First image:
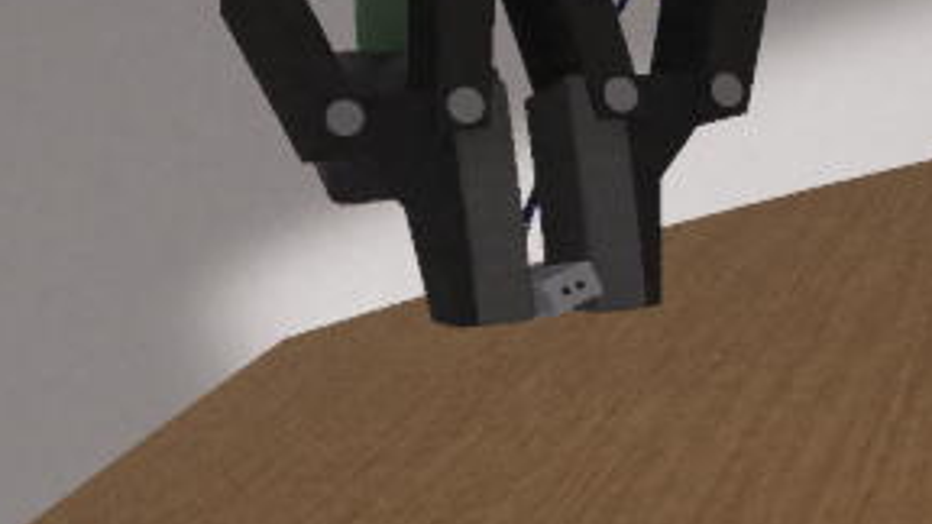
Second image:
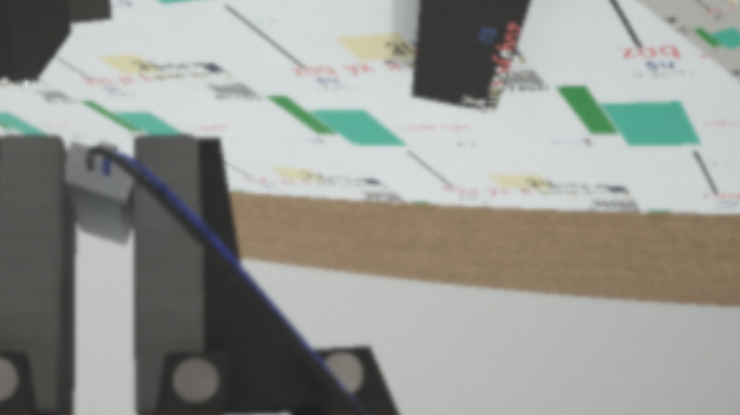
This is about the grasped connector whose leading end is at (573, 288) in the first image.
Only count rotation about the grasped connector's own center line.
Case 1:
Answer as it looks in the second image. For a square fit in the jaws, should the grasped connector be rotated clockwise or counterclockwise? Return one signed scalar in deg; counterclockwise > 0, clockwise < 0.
19

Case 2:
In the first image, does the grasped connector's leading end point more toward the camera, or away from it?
Toward

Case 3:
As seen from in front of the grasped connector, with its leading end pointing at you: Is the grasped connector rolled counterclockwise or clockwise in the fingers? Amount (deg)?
19° counterclockwise
